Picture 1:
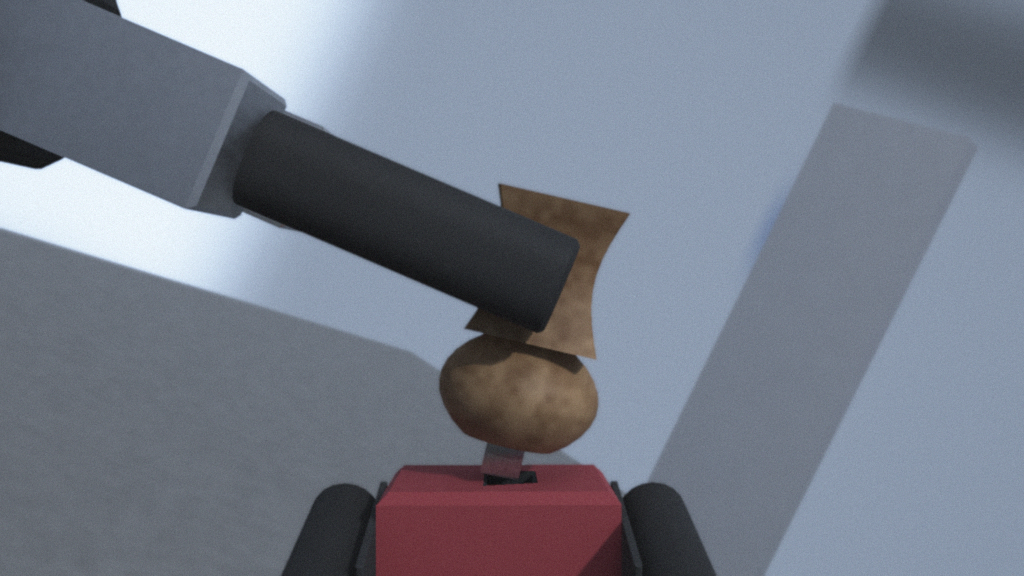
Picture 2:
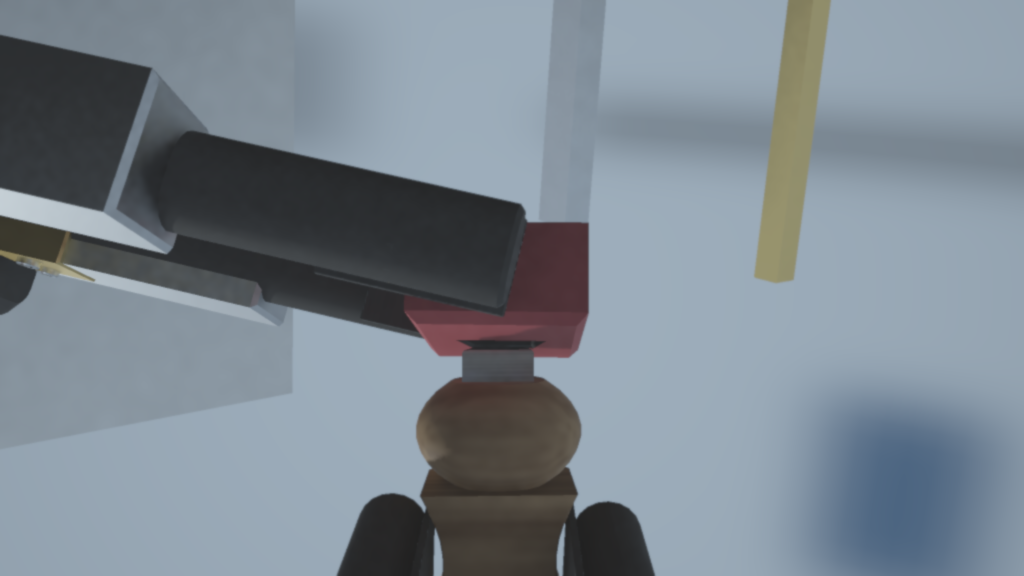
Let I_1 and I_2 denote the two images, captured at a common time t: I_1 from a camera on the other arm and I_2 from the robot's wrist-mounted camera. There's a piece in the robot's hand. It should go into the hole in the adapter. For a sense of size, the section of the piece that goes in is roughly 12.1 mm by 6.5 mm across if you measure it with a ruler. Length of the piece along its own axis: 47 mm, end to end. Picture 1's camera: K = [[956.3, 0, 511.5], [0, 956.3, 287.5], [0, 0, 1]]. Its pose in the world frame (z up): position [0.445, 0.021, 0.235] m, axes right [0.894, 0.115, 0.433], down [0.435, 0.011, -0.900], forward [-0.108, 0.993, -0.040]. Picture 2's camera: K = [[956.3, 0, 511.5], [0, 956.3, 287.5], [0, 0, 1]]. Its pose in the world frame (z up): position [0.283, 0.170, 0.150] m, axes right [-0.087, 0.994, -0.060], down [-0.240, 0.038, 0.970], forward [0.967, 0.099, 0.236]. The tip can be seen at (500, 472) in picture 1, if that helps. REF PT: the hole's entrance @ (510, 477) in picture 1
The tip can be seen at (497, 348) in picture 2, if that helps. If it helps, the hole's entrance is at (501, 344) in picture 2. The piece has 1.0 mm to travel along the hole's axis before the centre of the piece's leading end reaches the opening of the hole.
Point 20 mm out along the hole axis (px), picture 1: (510, 361)
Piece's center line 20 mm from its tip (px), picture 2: (499, 464)
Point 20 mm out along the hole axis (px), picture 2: (499, 461)
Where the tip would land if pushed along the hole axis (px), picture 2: (498, 342)
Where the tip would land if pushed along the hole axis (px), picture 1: (500, 477)
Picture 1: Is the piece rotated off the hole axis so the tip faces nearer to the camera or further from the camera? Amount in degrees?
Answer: Nearer, 1°
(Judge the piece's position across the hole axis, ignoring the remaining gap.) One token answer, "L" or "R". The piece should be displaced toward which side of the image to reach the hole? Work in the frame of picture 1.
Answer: R
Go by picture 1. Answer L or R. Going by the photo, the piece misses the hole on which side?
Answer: L
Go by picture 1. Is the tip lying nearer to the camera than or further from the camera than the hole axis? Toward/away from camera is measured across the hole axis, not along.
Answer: Nearer
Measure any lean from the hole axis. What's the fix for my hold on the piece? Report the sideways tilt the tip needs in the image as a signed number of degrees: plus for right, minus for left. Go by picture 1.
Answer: 13°
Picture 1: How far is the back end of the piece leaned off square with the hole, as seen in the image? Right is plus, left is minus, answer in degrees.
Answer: 13°
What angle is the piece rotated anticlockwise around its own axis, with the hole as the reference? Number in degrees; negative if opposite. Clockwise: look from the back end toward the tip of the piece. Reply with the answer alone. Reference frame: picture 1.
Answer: -2
